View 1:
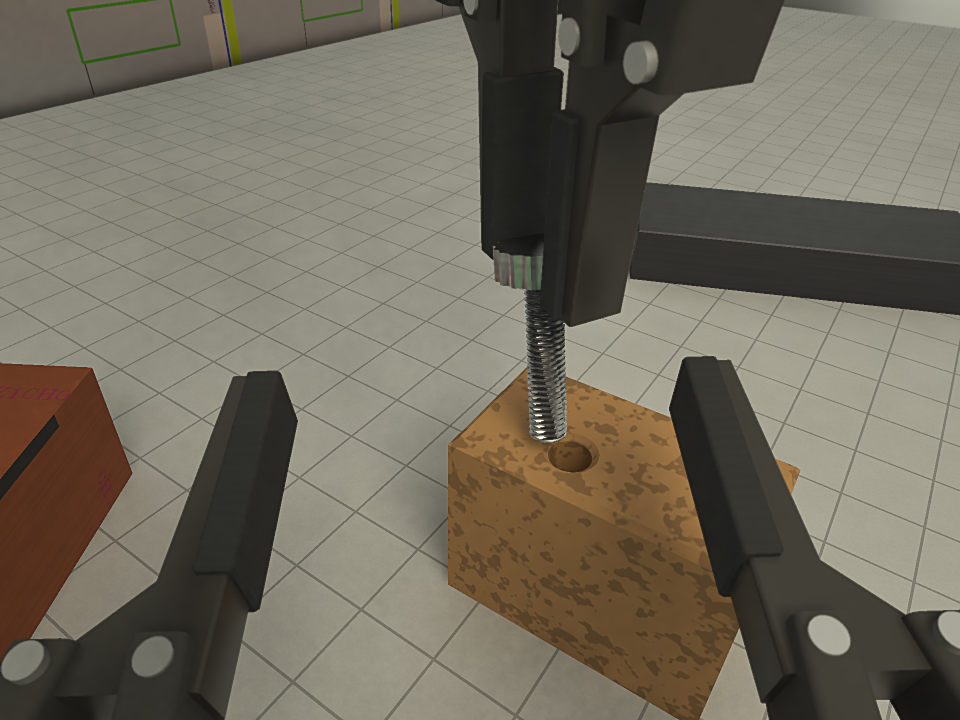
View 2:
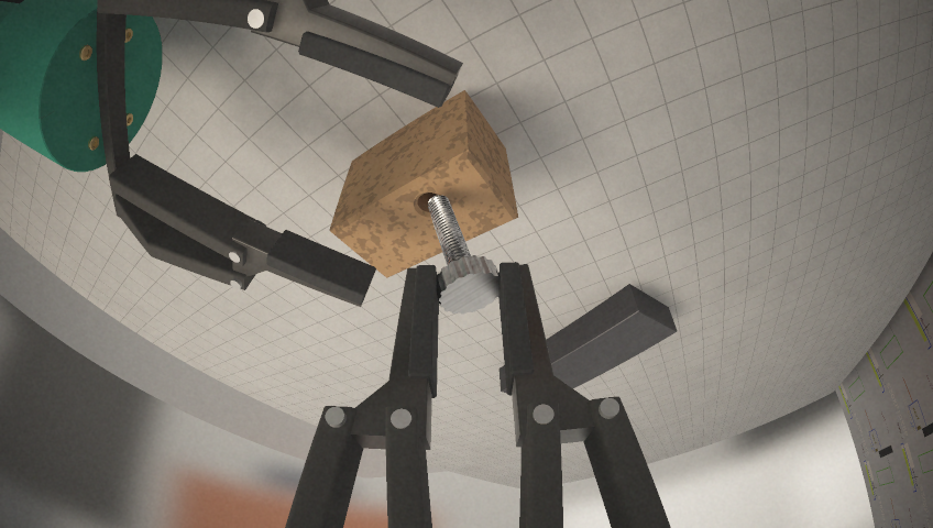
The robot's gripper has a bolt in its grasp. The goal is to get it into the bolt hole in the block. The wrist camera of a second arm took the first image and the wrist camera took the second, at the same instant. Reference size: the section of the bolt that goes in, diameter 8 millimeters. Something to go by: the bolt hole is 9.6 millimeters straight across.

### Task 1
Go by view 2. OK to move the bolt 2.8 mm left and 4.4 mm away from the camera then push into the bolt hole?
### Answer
Not yet. Tilt the bolt's tail end 15° left, pivoting on its leading end. Then make that move, and slide it straight in.
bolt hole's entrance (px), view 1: (570, 451)
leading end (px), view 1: (548, 434)
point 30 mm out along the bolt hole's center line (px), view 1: (587, 336)
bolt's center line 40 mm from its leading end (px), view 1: (543, 249)
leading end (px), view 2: (438, 202)
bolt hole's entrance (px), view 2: (430, 205)
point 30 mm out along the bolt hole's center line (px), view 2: (426, 267)
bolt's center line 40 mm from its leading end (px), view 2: (470, 291)
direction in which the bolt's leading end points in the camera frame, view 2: [-0.28, -0.73, 0.62]
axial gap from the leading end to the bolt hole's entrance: 3.8 mm
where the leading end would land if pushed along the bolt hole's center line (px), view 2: (438, 196)
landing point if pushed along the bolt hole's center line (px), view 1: (546, 447)
